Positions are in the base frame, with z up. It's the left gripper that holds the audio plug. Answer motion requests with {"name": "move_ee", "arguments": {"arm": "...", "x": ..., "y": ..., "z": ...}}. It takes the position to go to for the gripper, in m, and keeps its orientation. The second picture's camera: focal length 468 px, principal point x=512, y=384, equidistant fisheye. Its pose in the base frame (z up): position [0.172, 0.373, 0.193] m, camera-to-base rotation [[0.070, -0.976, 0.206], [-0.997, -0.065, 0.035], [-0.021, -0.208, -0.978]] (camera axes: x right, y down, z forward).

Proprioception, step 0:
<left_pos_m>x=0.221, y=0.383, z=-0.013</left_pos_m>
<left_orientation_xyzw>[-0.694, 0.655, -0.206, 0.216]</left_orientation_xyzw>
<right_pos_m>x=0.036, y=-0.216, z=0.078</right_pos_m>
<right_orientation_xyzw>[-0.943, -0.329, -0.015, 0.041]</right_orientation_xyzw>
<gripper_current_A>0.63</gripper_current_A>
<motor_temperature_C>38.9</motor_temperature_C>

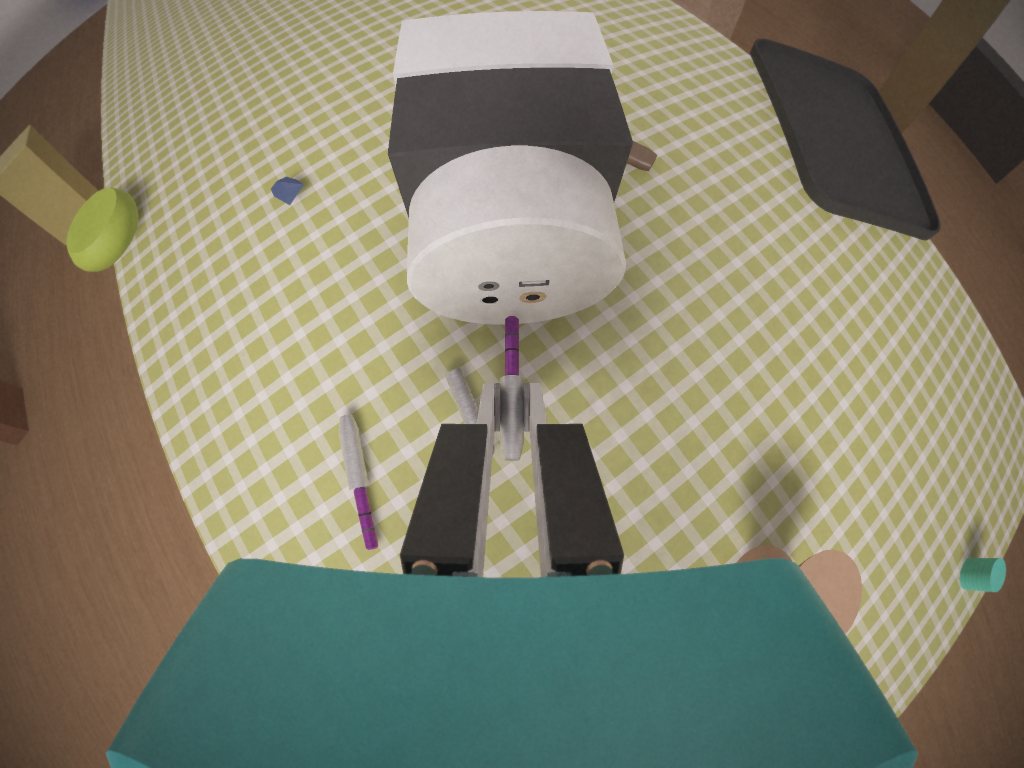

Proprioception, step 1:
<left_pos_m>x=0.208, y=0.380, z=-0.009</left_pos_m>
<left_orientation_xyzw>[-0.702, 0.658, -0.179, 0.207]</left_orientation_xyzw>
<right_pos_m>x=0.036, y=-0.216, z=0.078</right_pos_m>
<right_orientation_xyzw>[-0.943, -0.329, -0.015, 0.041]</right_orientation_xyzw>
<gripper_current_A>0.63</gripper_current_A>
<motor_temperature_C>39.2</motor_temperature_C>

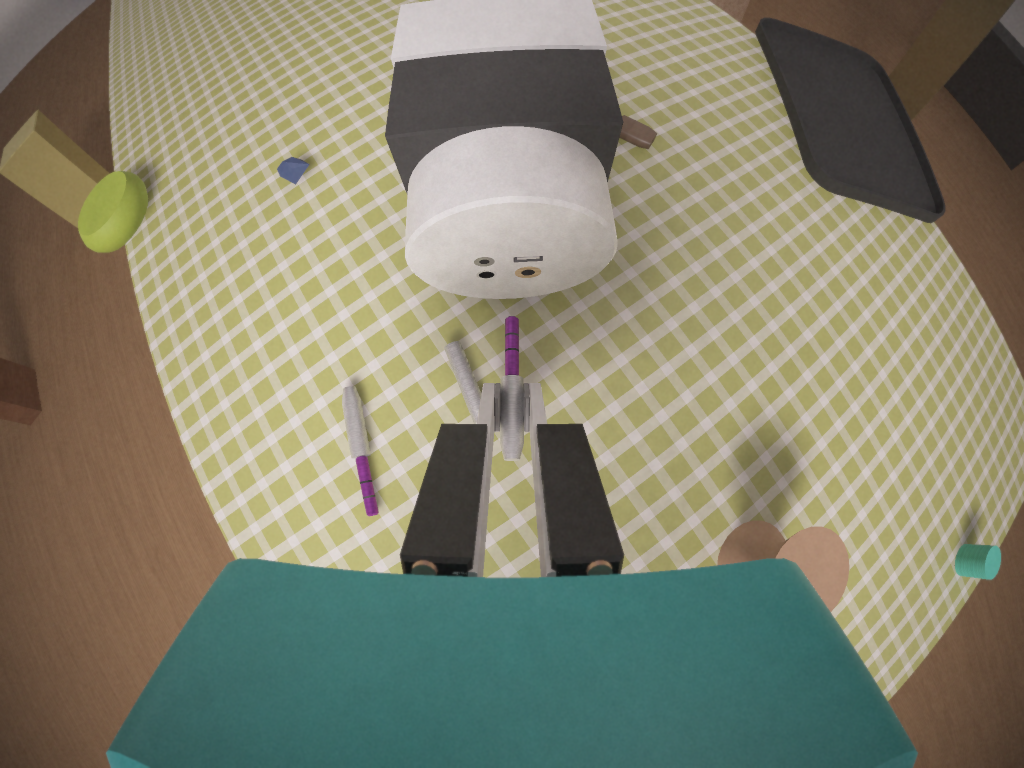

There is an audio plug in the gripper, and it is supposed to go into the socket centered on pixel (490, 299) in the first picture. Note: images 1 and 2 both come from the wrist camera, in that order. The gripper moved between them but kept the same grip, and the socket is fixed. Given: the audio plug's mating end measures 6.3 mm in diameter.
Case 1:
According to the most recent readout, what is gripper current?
0.63 A
